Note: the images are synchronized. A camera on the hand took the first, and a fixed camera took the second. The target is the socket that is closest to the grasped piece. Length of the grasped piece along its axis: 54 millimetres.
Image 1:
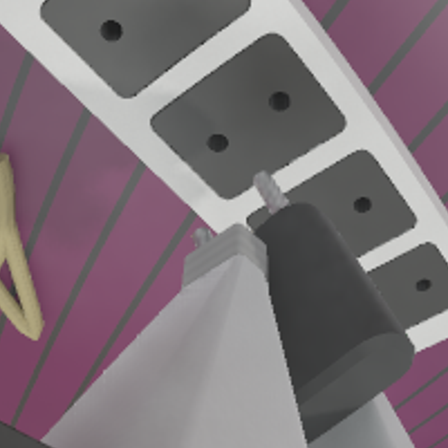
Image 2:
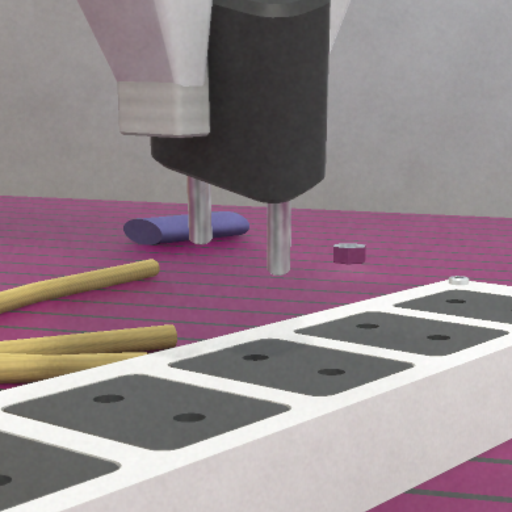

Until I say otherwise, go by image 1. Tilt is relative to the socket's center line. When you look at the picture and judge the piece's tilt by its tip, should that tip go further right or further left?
The tip should go further right.

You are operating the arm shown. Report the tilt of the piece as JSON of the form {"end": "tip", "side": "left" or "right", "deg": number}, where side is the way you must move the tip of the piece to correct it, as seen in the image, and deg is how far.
{"end": "tip", "side": "right", "deg": 21}

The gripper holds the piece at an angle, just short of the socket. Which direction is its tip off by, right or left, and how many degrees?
Left, 21 degrees

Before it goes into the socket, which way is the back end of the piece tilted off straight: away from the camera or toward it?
The back end is tilted 3° away from the camera.

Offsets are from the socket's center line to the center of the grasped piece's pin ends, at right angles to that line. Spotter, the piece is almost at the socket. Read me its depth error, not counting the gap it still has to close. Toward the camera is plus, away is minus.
-9.8 mm

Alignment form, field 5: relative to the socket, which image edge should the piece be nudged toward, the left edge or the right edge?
Right edge

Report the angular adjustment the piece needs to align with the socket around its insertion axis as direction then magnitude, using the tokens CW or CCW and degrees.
CW 2

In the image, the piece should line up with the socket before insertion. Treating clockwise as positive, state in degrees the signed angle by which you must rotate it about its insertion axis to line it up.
+2°

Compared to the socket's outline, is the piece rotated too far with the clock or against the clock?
against
